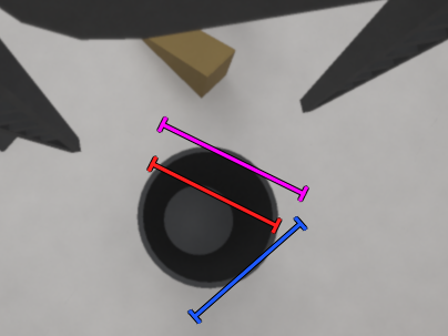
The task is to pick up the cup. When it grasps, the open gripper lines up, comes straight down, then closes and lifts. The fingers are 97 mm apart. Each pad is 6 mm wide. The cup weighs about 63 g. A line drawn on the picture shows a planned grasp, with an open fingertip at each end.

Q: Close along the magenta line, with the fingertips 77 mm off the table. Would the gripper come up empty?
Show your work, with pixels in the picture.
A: Open fingertips: [162, 124] and [303, 193]
Way in: clear.
Between the pads: nothing. They close 3 mm short of it.
Answer: Yes.
